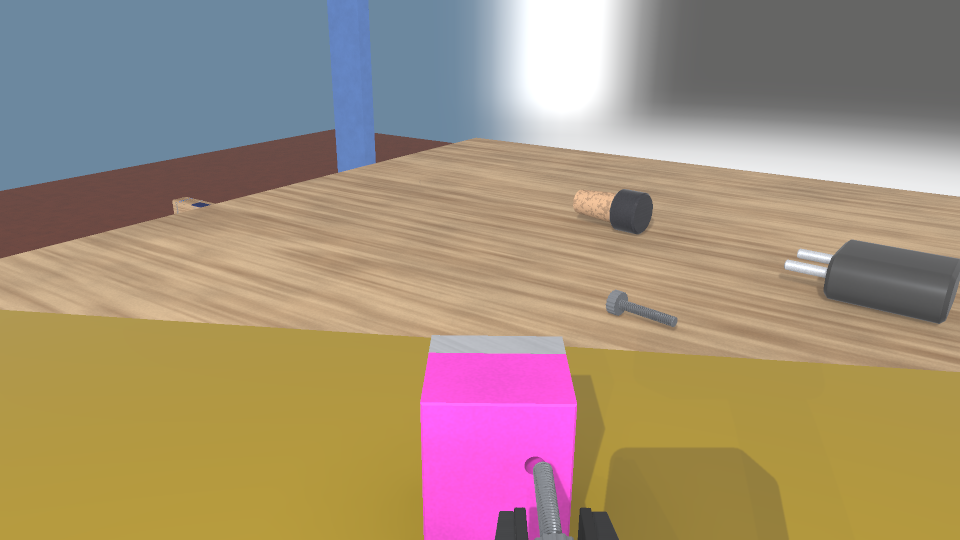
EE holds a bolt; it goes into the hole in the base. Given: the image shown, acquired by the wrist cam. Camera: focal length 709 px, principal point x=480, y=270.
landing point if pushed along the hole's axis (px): x=541, y=461
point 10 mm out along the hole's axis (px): x=538, y=497

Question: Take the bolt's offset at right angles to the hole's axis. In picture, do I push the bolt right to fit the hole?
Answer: No
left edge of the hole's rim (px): x=524, y=466
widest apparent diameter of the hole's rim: 22 px
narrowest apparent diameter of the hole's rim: 18 px

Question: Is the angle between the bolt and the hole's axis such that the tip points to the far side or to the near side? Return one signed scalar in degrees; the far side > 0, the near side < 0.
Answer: 0

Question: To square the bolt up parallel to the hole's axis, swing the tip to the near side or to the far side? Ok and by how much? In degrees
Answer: 0°
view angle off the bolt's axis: 36°
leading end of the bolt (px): x=542, y=469
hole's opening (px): x=535, y=465
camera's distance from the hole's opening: 15.0 cm

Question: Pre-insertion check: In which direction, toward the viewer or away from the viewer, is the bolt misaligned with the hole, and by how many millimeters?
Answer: Toward the viewer, 1 mm
